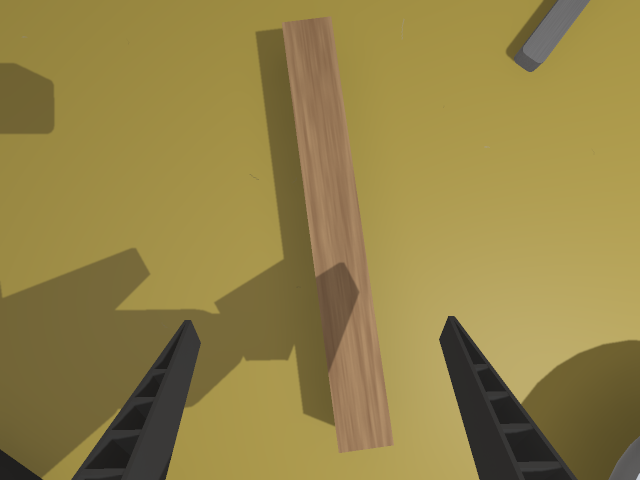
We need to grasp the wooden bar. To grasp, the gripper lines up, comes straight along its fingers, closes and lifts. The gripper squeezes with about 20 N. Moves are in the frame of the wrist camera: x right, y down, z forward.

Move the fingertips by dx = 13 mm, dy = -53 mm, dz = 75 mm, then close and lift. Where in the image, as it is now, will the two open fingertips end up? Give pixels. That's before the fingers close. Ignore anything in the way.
(258, 219) and (419, 217)

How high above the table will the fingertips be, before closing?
13 mm

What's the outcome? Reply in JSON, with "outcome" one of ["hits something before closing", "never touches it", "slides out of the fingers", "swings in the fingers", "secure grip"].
{"outcome": "secure grip"}
